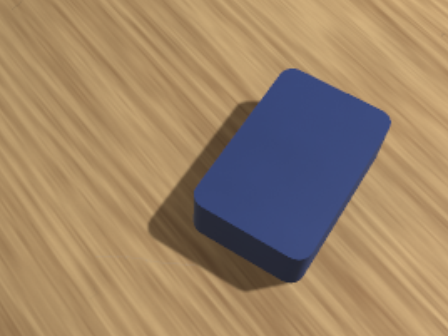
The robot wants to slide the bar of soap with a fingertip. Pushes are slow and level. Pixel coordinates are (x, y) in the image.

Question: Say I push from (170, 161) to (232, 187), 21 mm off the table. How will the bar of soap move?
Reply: It slides, and turns counterclockwise by about 15° (seen from above).
